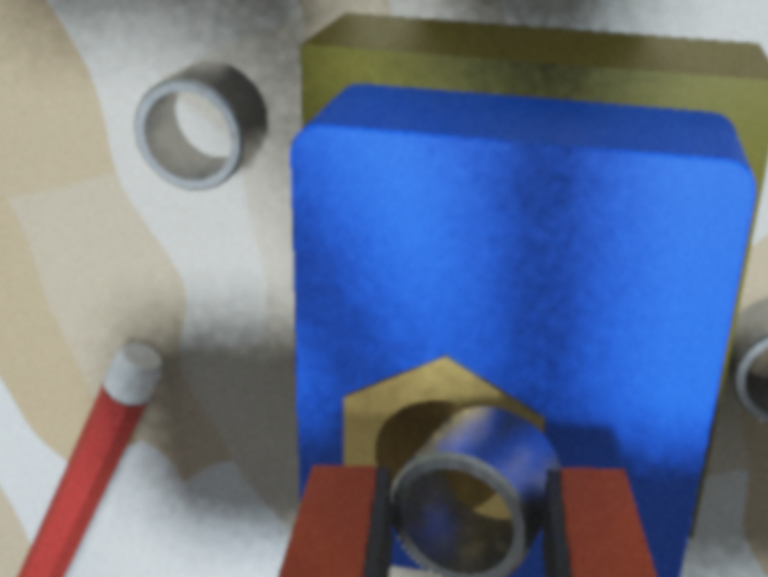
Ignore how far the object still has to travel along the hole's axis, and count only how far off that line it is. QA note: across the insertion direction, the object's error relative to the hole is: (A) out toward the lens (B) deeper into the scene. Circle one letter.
A
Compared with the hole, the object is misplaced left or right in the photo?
Right
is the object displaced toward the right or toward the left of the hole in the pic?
toward the right
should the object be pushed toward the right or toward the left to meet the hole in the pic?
toward the left
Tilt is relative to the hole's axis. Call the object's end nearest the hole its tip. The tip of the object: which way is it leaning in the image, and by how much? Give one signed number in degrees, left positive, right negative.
-14°
